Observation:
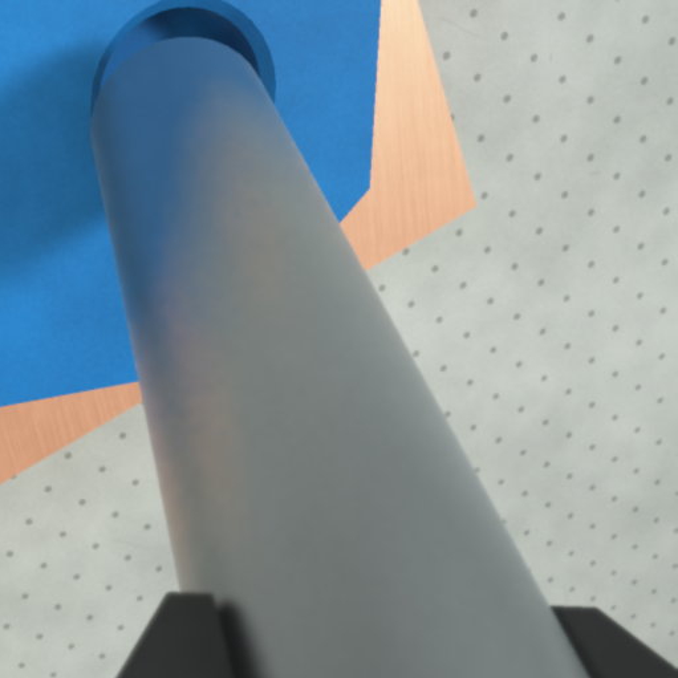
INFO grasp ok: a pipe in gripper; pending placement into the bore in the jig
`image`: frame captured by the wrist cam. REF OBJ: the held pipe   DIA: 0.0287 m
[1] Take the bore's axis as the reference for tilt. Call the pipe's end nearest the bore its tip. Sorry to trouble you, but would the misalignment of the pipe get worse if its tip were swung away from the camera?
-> Yes
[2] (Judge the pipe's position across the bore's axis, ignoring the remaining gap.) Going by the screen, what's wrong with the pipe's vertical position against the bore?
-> It's low
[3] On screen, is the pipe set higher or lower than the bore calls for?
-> lower
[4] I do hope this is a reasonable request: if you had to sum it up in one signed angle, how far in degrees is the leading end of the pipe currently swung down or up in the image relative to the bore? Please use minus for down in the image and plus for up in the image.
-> +17°
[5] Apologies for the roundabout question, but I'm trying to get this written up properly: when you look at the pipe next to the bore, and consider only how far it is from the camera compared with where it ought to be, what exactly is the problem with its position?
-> It's too close to the camera
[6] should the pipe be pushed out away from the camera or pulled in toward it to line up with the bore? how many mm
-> pushed out away from the camera, 4.6 mm
